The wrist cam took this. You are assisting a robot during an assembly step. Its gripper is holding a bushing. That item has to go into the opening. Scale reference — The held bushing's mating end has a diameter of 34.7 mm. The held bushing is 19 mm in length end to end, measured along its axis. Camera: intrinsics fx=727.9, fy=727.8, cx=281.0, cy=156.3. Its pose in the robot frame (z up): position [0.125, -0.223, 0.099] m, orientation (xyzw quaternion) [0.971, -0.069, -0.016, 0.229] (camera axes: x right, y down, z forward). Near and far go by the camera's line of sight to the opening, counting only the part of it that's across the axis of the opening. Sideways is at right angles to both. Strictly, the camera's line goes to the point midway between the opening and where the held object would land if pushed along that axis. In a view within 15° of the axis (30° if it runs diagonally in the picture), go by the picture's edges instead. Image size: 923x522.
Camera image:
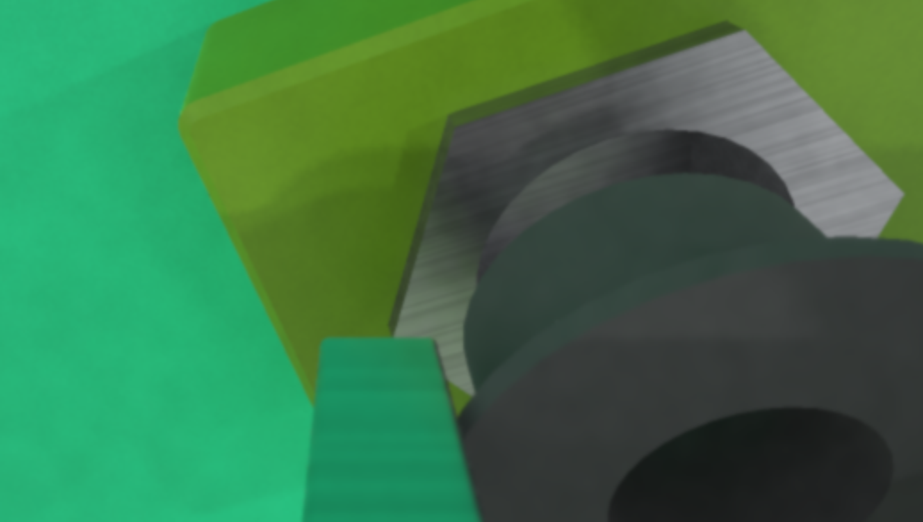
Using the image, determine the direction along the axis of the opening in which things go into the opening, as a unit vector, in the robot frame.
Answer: [0.00, 0.00, -1.00]

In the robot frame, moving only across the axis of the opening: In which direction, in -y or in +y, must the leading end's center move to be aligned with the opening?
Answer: -y

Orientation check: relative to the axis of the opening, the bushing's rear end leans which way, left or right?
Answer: left

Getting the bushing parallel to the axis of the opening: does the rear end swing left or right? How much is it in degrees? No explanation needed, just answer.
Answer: 2° right

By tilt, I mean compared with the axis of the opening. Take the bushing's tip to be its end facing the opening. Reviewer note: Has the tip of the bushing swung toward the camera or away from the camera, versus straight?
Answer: The tip has swung 3° toward the camera.

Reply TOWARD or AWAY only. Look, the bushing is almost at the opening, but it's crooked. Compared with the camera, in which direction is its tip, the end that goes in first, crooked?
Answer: TOWARD

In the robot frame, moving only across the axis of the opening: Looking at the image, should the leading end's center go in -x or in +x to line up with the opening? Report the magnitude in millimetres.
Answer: 5.8 mm +x

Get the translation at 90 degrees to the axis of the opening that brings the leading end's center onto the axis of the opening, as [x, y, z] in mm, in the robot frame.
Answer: [5.8, -4.9, 0.0]

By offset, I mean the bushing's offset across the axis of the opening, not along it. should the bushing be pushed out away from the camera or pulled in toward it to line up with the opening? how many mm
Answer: pushed out away from the camera, 7.1 mm

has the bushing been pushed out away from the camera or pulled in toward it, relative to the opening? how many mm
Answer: pulled in toward the camera, 7.1 mm

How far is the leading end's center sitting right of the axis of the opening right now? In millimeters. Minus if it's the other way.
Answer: -2.5

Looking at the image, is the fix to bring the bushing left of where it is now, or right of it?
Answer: The fix is to bring it right.
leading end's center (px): (639, 322)
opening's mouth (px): (634, 272)
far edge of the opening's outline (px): (699, 366)
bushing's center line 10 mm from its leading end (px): (687, 402)
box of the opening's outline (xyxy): [477, 129, 797, 389]
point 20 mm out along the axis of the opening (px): (726, 397)
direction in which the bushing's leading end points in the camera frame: [0.00, -0.50, 0.86]
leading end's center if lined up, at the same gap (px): (693, 353)
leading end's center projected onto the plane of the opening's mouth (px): (586, 243)
